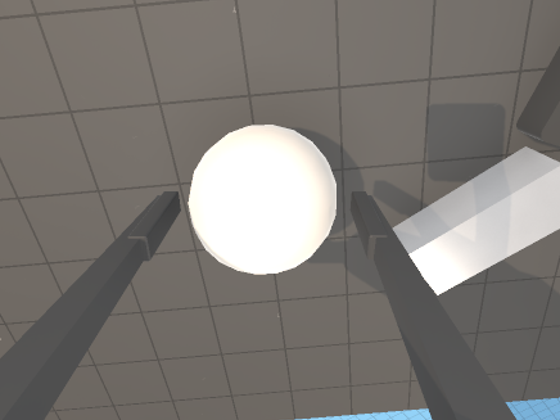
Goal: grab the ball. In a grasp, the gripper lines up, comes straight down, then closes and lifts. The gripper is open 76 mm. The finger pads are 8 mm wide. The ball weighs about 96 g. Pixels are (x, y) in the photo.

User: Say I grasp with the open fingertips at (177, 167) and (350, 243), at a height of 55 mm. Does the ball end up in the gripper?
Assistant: No.
